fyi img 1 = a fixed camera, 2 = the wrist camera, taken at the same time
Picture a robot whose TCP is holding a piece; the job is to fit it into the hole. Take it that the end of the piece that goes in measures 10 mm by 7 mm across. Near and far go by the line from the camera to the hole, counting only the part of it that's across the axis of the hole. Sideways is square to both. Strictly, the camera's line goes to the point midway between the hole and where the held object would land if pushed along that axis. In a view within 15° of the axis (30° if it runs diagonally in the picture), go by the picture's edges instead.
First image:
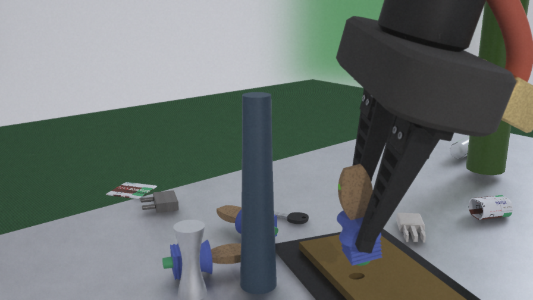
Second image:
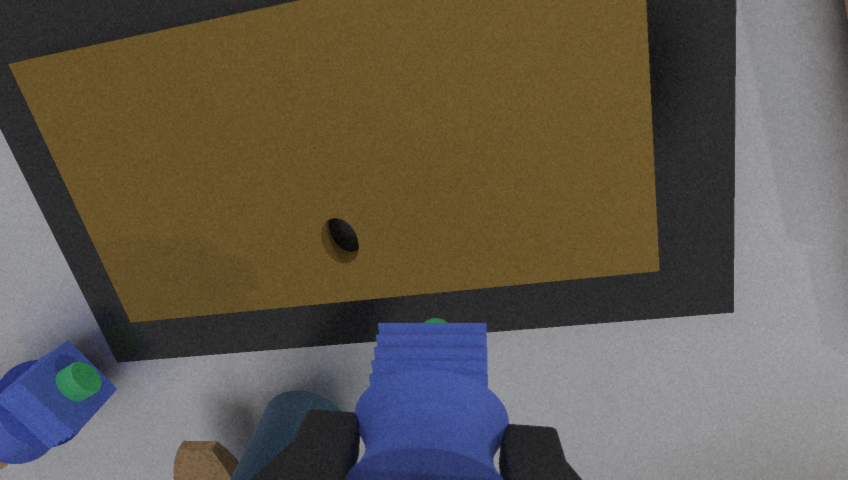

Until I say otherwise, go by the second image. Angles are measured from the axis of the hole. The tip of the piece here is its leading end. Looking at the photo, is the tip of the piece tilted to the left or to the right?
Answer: To the left.

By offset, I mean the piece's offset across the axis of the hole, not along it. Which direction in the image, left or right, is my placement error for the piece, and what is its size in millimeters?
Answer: Right, 25.5 mm

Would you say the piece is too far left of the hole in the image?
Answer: No

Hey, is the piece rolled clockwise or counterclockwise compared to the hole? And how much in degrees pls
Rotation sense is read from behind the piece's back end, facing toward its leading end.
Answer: 9 degrees clockwise

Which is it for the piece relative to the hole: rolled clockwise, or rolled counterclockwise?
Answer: clockwise

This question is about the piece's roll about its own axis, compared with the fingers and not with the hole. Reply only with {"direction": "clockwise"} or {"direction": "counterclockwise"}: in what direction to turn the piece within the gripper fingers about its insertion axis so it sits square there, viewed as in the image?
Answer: {"direction": "clockwise"}

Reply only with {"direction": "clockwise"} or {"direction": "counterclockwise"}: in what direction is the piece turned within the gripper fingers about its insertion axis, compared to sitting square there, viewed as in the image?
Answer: {"direction": "counterclockwise"}

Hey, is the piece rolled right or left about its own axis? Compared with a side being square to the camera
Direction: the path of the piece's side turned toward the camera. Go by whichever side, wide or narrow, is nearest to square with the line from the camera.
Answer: left

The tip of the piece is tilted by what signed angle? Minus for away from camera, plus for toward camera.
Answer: +7°
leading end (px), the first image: (362,262)
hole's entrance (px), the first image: (356,276)
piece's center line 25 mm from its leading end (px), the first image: (359,227)
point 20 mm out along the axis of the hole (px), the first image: (358,249)
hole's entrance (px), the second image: (339,241)
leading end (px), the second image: (436,336)
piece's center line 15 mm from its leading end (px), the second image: (432,401)
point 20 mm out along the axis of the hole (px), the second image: (311,287)
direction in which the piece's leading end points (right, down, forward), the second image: [0.06, -0.59, 0.81]
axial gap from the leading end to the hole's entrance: 24.7 mm
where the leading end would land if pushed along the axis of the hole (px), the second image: (451,271)
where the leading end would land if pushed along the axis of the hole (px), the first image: (360,296)
